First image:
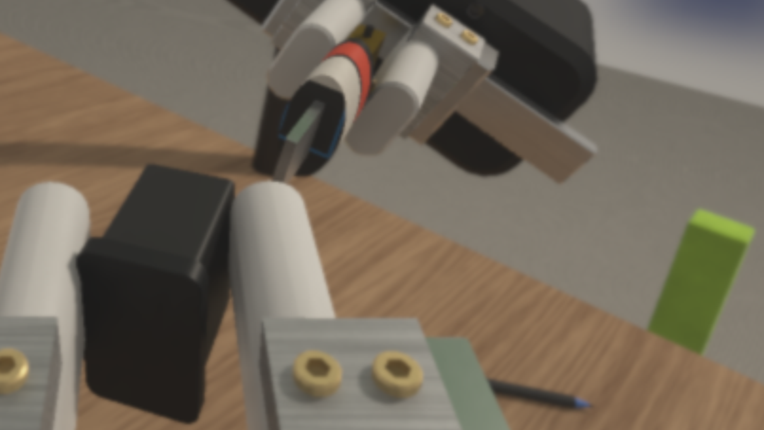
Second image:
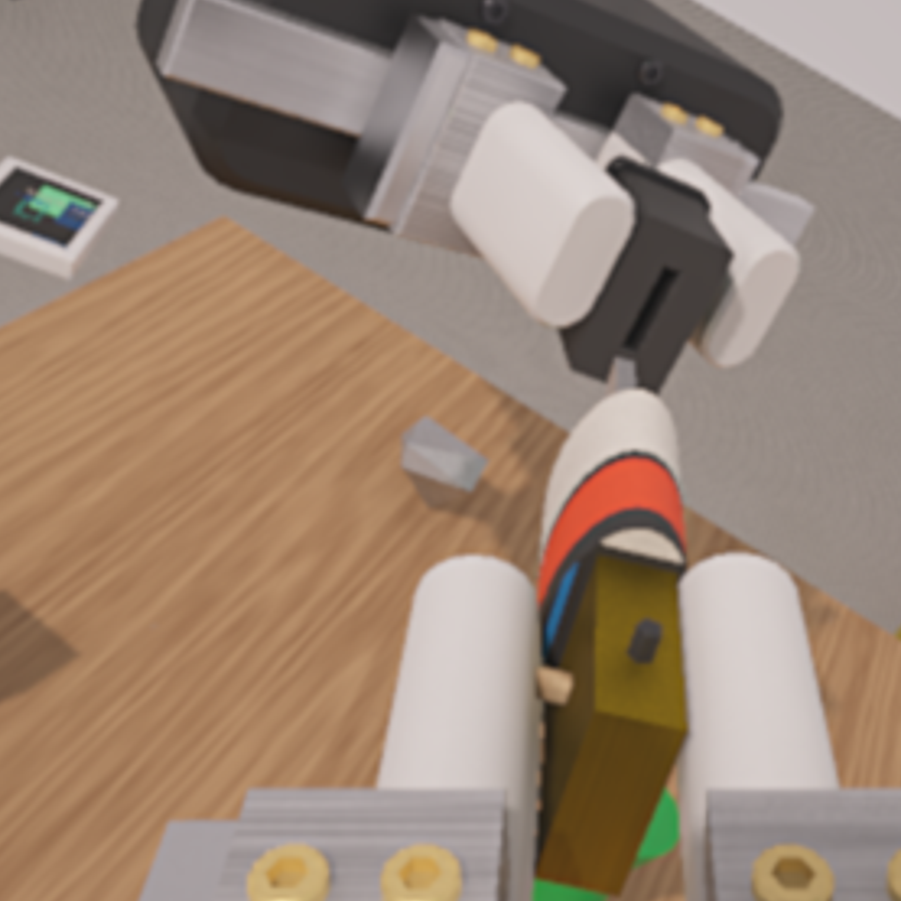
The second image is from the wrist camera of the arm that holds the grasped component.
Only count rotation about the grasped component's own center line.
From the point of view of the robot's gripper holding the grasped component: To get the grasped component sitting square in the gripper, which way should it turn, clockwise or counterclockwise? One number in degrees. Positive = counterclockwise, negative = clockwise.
16
